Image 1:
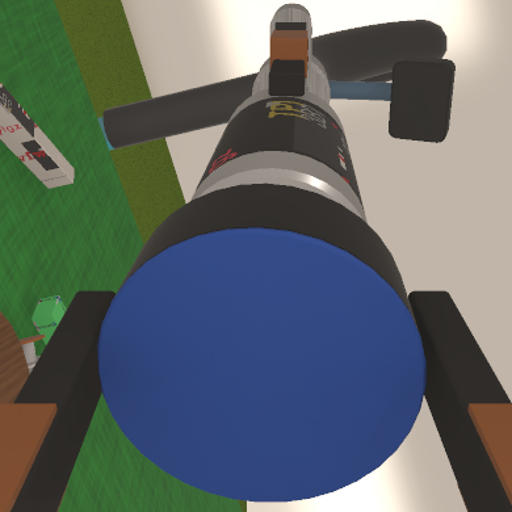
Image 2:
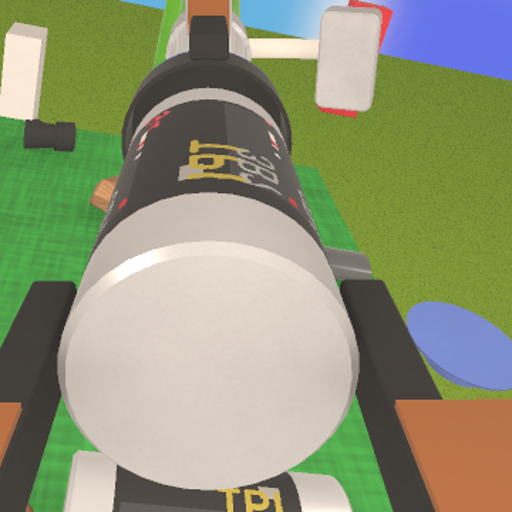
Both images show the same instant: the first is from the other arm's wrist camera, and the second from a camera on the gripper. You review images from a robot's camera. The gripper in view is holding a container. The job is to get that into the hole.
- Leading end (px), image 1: [272, 266]
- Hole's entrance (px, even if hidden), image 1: [265, 311]
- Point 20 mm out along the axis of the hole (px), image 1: [269, 274]
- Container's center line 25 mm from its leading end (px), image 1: [275, 231]
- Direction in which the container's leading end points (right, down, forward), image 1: [-0.07, 0.32, -0.95]
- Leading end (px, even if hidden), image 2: [208, 163]
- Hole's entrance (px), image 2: [206, 145]
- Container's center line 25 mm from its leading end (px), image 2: [208, 187]
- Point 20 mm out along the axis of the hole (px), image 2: [206, 161]
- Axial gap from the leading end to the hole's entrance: 2.39 cm
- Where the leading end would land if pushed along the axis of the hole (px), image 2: [207, 144]
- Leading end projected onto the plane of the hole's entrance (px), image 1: [267, 309]
